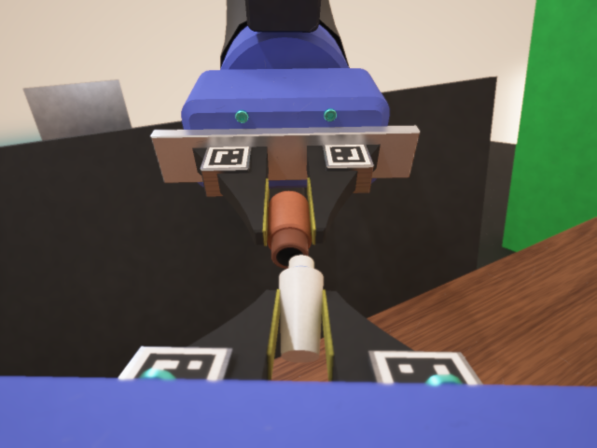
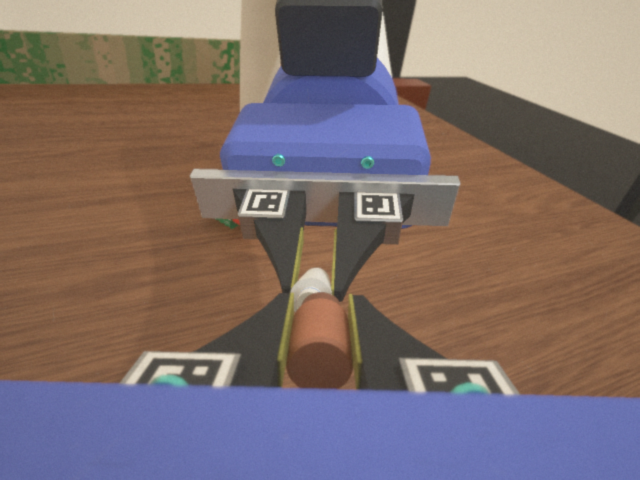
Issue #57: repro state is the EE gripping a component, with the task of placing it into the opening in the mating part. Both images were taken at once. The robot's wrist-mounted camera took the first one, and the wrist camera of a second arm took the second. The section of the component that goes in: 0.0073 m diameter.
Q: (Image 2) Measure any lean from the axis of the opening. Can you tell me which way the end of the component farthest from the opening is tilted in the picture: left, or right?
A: Right
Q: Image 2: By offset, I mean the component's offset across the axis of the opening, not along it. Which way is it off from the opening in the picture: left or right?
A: Left
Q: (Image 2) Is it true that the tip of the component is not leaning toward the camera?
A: No
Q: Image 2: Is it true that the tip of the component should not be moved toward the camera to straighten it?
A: Yes
